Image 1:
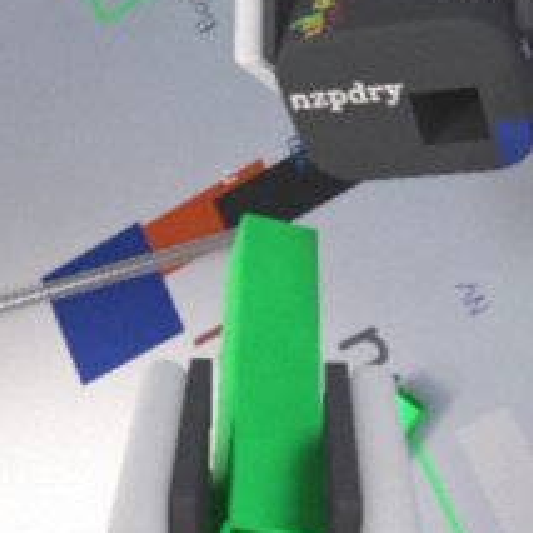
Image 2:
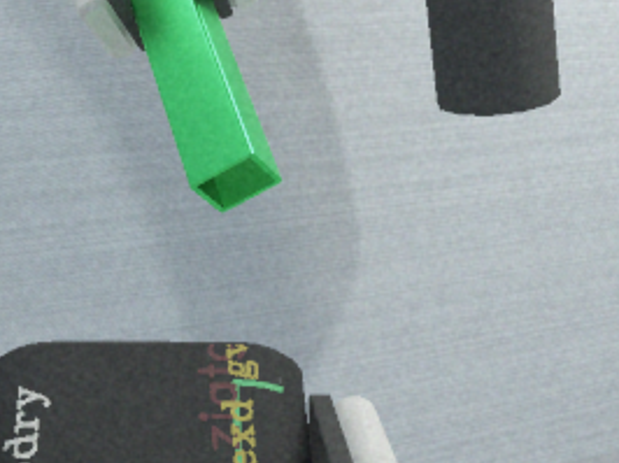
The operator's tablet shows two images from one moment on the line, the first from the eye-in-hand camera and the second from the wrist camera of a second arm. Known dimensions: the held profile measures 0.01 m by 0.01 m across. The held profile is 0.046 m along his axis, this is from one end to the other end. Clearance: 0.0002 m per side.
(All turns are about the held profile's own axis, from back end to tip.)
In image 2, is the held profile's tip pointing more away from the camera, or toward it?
Toward
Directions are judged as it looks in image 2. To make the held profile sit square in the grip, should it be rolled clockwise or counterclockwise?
Clockwise
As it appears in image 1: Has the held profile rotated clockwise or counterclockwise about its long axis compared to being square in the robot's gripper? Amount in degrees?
13° clockwise
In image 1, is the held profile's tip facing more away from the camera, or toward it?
Away
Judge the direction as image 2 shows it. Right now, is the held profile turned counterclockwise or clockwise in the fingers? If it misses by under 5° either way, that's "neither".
Counterclockwise
